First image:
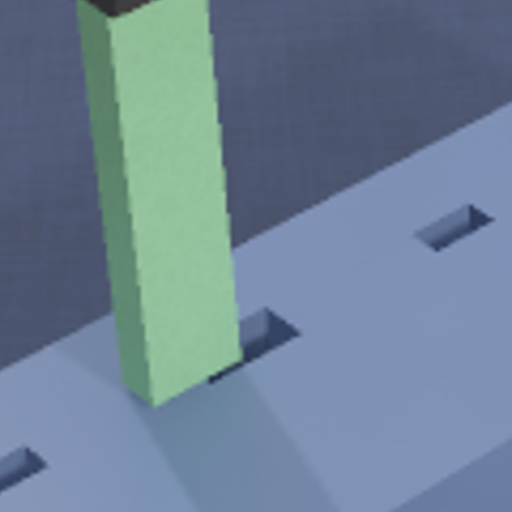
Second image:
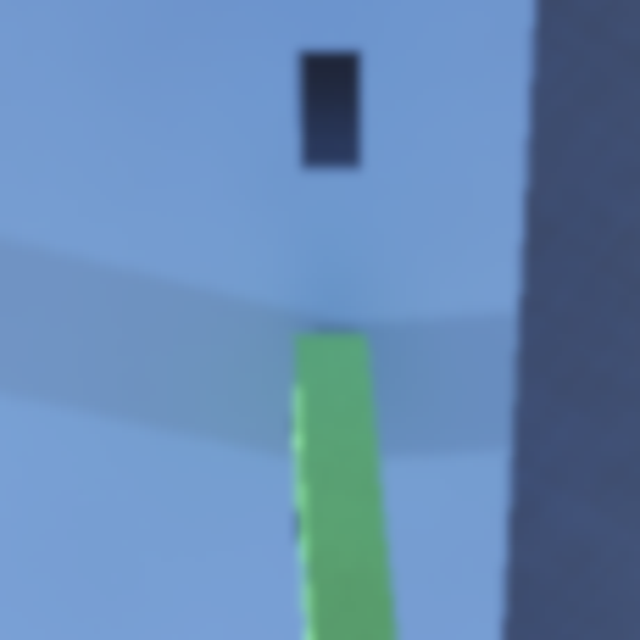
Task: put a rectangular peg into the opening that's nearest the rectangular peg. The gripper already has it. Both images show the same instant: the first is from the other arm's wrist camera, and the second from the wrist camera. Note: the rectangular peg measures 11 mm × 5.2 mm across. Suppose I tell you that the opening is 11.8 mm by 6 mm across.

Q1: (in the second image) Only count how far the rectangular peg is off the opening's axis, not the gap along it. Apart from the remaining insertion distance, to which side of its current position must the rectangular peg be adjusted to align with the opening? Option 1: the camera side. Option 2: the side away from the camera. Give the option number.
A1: 2
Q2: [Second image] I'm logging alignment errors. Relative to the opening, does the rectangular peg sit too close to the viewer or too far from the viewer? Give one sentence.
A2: It sits too close to the viewer.
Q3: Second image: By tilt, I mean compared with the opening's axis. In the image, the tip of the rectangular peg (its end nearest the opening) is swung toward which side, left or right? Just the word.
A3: left
